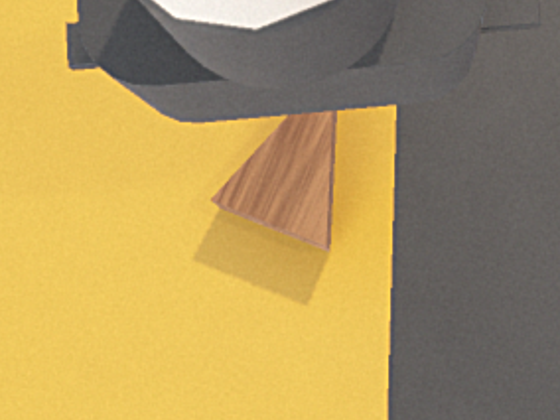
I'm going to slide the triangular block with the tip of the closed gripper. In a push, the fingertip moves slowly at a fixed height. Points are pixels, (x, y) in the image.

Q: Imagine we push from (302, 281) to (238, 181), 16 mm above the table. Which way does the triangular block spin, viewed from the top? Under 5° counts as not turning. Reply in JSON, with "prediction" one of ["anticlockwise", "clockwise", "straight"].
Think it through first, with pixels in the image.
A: In the image, it goes mostly up.
The center of mass is at (293, 173).
The push's line passes left of the center of mass.
Pushing up, left of the center of mass, turns it clockwise.
Answer: {"prediction": "clockwise"}
